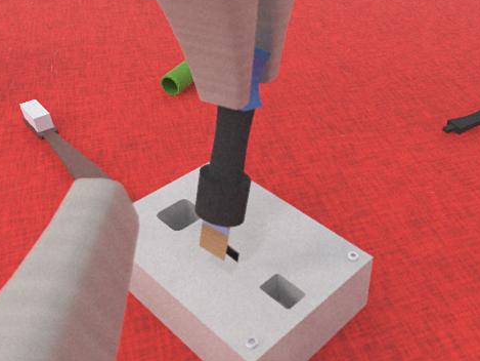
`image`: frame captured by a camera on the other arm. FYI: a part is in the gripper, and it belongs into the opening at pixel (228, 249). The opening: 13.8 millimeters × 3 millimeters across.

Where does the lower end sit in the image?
[213, 252]

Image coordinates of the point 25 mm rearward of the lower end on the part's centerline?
[223, 189]

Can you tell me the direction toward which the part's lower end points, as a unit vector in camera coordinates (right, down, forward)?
[-0.22, 0.87, 0.45]

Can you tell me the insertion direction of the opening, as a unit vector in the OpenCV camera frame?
[-0.03, 0.76, 0.65]

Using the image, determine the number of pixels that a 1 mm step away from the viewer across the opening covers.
1.9

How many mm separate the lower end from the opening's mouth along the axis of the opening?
12.6 mm

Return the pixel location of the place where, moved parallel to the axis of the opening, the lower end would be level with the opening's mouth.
[217, 276]

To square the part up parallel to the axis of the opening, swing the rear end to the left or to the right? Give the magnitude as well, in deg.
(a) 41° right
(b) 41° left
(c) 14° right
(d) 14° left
d

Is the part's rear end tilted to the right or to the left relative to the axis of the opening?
right

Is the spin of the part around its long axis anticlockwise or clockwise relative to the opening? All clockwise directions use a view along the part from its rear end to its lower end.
anticlockwise

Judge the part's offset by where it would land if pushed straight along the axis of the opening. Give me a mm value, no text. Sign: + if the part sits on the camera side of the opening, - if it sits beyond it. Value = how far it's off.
12.7

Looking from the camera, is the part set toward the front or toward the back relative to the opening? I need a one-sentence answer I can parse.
It is set toward the front.

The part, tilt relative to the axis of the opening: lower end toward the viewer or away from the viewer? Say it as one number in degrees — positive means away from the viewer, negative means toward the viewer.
-10

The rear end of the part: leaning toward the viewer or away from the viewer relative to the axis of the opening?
away

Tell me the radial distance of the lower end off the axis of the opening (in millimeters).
13.7
